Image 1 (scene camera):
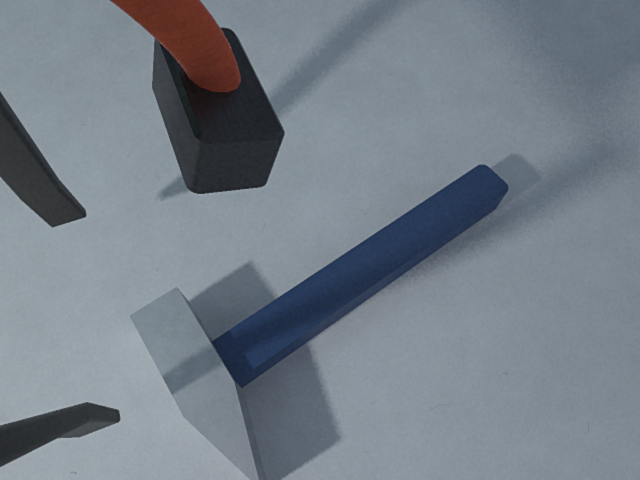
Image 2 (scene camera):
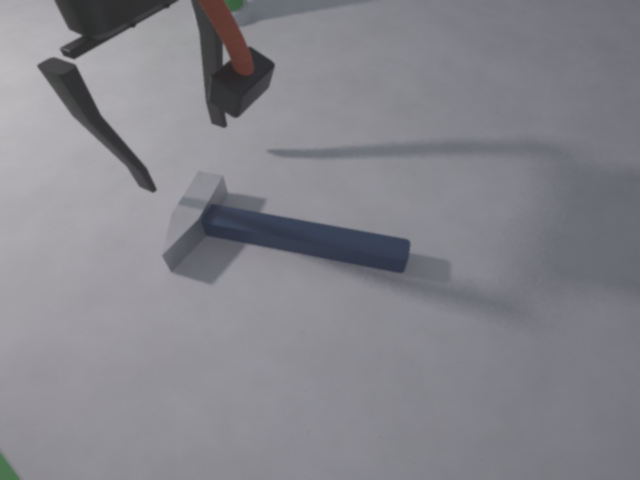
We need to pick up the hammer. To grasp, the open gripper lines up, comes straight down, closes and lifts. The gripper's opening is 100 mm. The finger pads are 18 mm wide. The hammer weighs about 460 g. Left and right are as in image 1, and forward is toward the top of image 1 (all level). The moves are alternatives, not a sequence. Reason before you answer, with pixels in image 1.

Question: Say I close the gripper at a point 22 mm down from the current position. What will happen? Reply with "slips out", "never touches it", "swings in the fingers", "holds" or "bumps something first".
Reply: Open fingertips: (89, 241) and (118, 420)
Their height above the table: 13 mm
Way in: clear.
Between the pads: nothing. They close 8 mm to the side of it.
Answer: never touches it

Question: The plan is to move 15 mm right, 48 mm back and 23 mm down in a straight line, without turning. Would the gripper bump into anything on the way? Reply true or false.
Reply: Path of the gripper's tip: (81, 309) to (112, 422)
Height above the table: 35 mm to 13 mm
Nothing is in the way.
Answer: false

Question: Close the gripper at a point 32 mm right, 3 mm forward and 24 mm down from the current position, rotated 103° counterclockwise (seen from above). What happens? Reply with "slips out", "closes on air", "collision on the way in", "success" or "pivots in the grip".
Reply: Open fingertips: (73, 373) and (249, 267)
Their height above the table: 11 mm
Way in: clear.
The fingers overlap it by 15 mm from their tips.
Width at the pads: 25 mm
Once gripped, the pads press on it head-on.
Weight: about 460 g
Center of mass: (219, 360), 38 mm horizontally from the middle of where it's gripped
The pads can hold that.
Answer: success

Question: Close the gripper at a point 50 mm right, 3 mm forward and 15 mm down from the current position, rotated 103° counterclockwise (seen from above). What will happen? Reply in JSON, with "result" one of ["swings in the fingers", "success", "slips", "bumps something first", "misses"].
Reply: Open fingertips: (103, 370) and (282, 261)
Their height above the table: 20 mm
Way in: clear.
The fingers overlap it by 6 mm from their tips.
Width at the pads: 26 mm
Once gripped, the pads press on it about 5° from head-on.
Weight: about 460 g
Center of mass: (219, 360), 28 mm horizontally from the middle of where it's gripped
The pads can hold that.
Answer: {"result": "success"}

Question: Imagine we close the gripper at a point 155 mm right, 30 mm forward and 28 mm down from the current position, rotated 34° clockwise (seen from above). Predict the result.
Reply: Open fingertips: (382, 361) and (411, 197)
Their height above the table: 7 mm
Way in: clear.
The fingers overlap it by 13 mm from their tips.
Width at the pads: 48 mm
Once gripped, the pads press on it about 15° from head-on.
Weight: about 460 g
Center of mass: (219, 360), 116 mm horizontally from the middle of where it's gripped
That's more twist than the pads can resist.
Answer: It swings in the fingers, since they grip too far from its center of mass.

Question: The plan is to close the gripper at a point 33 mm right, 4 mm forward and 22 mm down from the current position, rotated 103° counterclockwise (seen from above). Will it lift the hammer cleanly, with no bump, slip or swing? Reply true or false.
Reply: Open fingertips: (74, 371) and (251, 265)
Their height above the table: 13 mm
Way in: clear.
The fingers overlap it by 13 mm from their tips.
Width at the pads: 25 mm
Once gripped, the pads press on it head-on.
Weight: about 460 g
Center of mass: (219, 360), 38 mm horizontally from the middle of where it's gripped
The pads can hold that.
Answer: true

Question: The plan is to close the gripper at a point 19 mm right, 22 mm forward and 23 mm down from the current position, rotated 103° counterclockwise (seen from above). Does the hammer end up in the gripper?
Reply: Open fingertips: (58, 336) and (230, 237)
Their height above the table: 12 mm
Way in: clear.
Between the pads: nothing. They close 8 mm to the side of it.
Answer: No.

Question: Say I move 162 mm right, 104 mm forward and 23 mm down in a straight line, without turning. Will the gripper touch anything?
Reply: Path of the gripper's tip: (81, 309) to (401, 158)
Height above the table: 35 mm to 12 mm
After 131 mm, a finger hits the hammer at (334, 281).
Answer: Yes.
